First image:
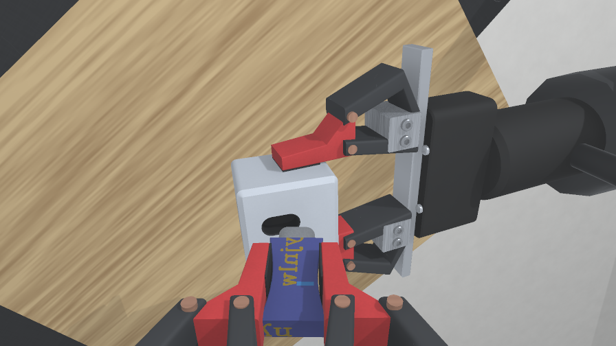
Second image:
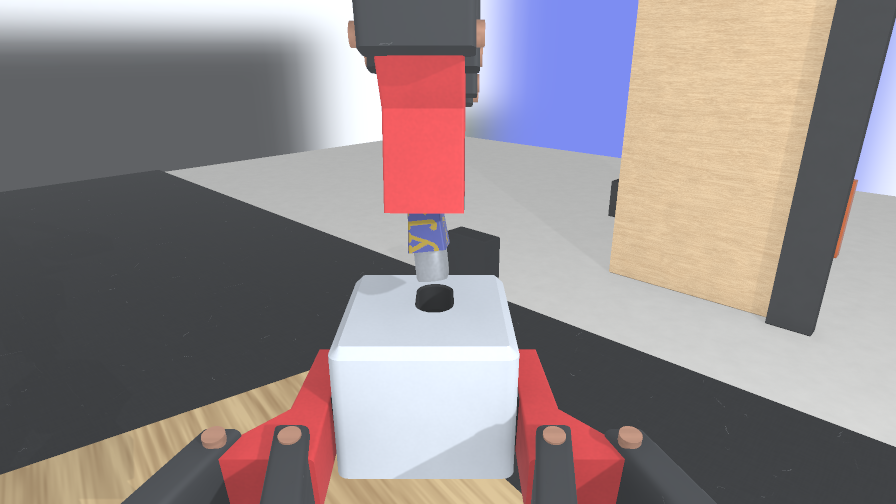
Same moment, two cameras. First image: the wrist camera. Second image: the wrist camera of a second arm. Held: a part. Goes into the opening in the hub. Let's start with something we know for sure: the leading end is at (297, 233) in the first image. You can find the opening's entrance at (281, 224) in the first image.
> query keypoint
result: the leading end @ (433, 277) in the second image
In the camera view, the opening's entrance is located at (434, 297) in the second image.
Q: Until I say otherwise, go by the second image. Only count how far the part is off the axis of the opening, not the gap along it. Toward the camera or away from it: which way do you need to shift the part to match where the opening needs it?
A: Away
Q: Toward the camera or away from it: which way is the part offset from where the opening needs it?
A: Toward
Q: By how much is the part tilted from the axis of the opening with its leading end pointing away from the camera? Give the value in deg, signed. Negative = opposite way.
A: -15
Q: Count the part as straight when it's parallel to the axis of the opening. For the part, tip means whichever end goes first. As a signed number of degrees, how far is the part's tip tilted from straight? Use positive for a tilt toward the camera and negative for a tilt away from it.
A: +15°
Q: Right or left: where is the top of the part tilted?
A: left
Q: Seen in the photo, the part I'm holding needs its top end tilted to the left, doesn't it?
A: No
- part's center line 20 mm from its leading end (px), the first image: (295, 270)
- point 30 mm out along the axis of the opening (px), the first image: (296, 271)
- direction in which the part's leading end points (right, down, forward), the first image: [0.00, -0.54, 0.84]
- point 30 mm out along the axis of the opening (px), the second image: (433, 180)
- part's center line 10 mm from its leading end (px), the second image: (429, 235)
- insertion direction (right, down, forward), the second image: [0.00, 0.94, 0.35]
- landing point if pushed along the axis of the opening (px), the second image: (433, 306)
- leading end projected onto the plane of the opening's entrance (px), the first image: (293, 222)
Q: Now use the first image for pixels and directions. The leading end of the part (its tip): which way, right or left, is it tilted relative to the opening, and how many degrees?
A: Right, 16°
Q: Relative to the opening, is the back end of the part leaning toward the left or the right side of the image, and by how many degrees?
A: Toward the left side, 16 degrees
